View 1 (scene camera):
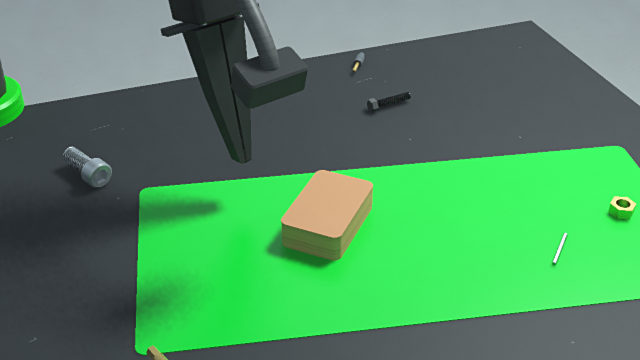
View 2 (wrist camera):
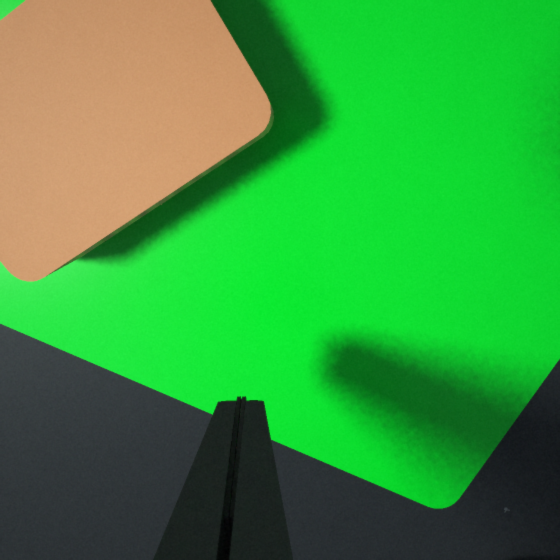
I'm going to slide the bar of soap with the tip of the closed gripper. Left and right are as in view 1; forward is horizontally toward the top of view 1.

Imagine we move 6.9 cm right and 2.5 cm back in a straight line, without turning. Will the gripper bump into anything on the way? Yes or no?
No
